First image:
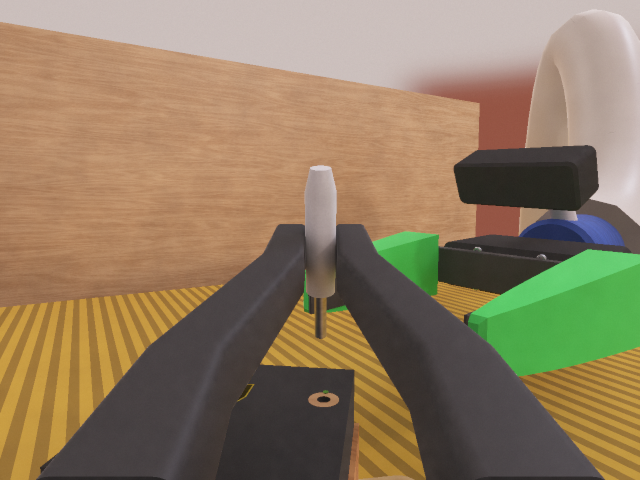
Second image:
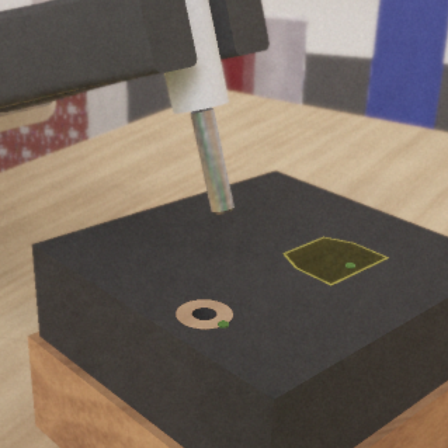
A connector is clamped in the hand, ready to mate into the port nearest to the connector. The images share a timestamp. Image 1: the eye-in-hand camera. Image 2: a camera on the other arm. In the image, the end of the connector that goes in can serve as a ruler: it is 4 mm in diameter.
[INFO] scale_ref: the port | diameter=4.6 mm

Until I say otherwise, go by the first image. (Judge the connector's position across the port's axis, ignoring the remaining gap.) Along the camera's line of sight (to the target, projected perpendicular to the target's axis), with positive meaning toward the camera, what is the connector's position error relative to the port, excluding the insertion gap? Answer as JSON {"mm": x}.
{"mm": -2.8}
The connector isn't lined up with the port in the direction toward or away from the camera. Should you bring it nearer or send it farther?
Nearer
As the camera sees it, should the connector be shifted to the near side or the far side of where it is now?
the near side
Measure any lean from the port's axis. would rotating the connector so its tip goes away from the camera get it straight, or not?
no
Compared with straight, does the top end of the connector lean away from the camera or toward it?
toward
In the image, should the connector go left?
No
